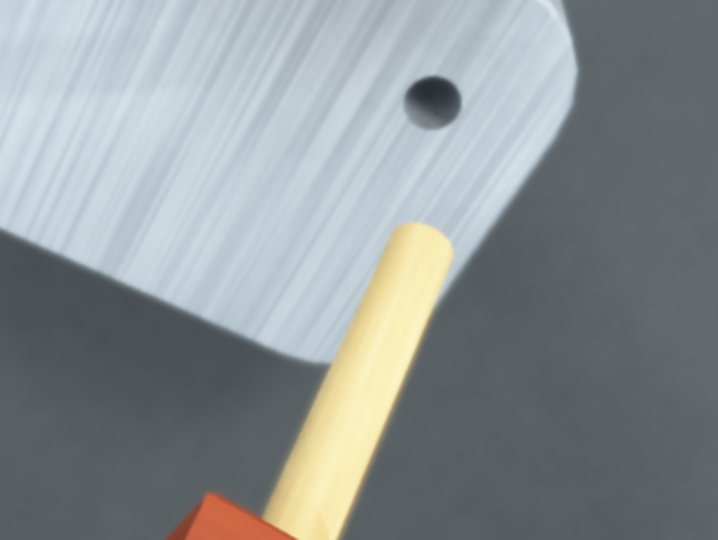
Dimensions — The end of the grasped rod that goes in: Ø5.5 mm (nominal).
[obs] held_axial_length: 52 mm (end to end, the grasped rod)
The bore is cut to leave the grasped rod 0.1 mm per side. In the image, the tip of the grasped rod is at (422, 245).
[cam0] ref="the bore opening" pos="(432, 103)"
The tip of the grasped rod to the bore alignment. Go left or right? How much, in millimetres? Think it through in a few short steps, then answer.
Tip at (422, 245), bore at (432, 103)
Gap along the axis ≈ 24.9 mm
Pushed straight in, it lands at (417, 110)
Its miss has a component of 15.8 px left
Scale that way ≈ 10.27 px/mm
Offset = 15.8 / 10.27 = 1.5 mm
=> Right, 1.5 mm
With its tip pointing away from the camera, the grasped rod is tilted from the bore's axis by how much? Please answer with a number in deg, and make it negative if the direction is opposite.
-15
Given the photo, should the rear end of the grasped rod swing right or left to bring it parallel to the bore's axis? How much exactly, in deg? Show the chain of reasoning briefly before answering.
Tip at (422, 245)
20 mm back along its center line: (340, 433)
If it were straight, that would be at (427, 393)
The difference has a component of 91.9 px left
At about 13.68 px/mm, that's 91.9 / 13.68 = 6.7 mm
Its rear end leans asin(6.7 / 20) = 20° that way, so its tip points right
=> Right, 20 degrees
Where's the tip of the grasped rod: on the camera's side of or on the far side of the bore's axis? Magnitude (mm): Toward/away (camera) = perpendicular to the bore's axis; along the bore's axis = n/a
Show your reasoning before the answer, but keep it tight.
Tip at (422, 245), bore at (432, 103)
Gap along the axis ≈ 24.9 mm
Pushed straight in, it lands at (417, 110)
Its miss has a component of 6.1 px away from the camera
Scale that way ≈ 9.46 px/mm
Offset = 6.1 / 9.46 = 0.6 mm
=> Far side, 0.6 mm
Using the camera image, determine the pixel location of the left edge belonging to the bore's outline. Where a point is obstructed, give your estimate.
(403, 105)
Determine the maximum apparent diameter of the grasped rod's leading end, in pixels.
66 px
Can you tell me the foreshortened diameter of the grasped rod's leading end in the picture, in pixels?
43 px
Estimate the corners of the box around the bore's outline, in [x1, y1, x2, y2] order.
[403, 76, 461, 130]
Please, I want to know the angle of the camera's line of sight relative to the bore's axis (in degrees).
26 degrees
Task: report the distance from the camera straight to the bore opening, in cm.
13.2 cm
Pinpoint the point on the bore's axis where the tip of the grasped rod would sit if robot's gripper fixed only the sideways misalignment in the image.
(440, 237)
